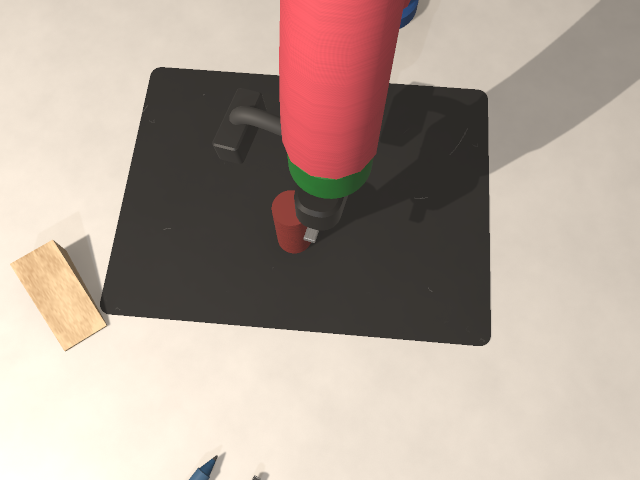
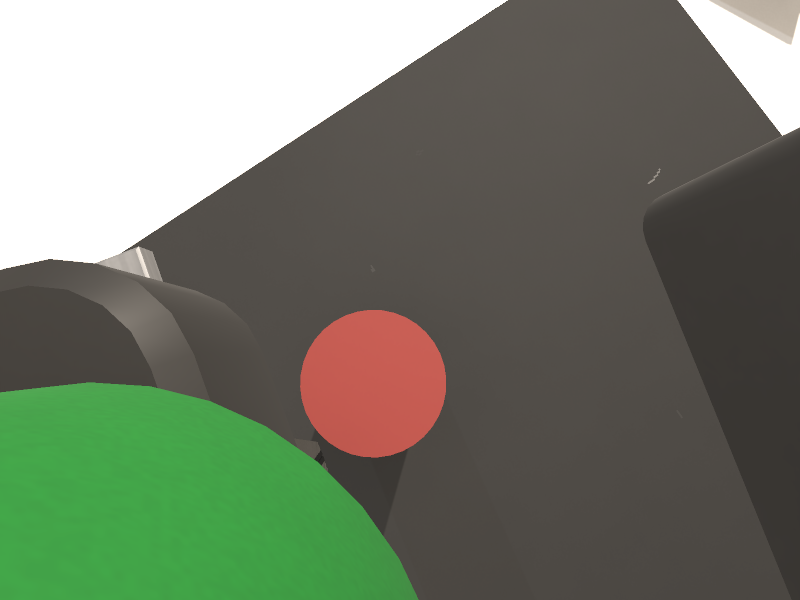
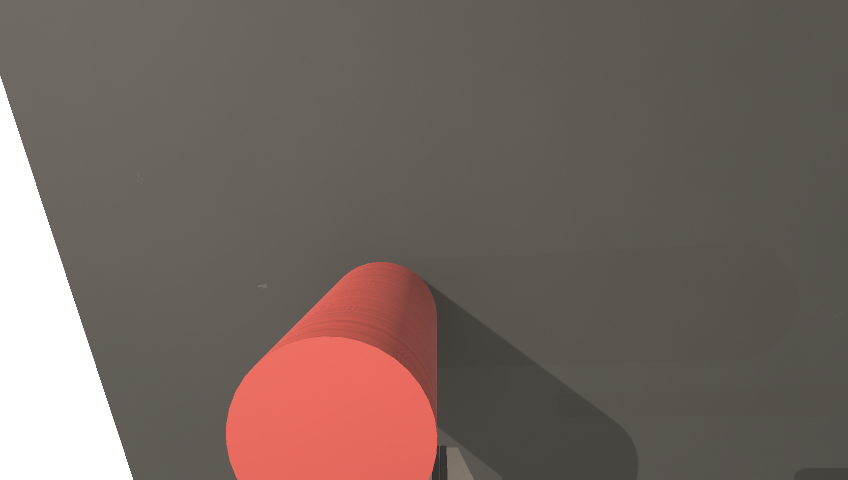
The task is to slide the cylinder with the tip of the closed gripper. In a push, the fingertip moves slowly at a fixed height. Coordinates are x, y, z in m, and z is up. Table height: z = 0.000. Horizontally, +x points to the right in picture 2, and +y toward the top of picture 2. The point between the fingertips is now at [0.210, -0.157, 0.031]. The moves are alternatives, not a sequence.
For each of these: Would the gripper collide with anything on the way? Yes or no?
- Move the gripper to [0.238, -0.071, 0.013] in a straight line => Yes
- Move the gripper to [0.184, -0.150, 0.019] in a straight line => No
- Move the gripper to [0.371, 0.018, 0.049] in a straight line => Yes
